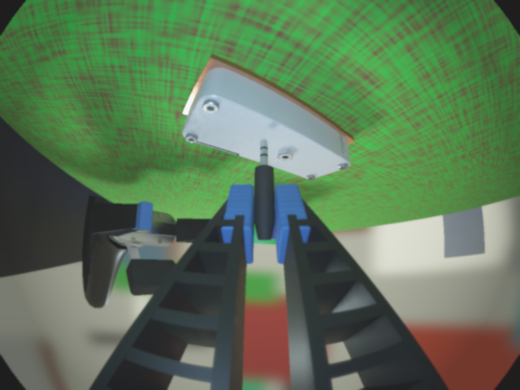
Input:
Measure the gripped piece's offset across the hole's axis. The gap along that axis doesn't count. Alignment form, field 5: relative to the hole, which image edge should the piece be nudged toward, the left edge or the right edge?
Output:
Right edge
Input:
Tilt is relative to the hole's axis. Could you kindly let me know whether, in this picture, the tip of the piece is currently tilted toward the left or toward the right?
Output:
The tip is tilted toward the left.
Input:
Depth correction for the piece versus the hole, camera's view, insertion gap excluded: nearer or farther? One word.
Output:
farther
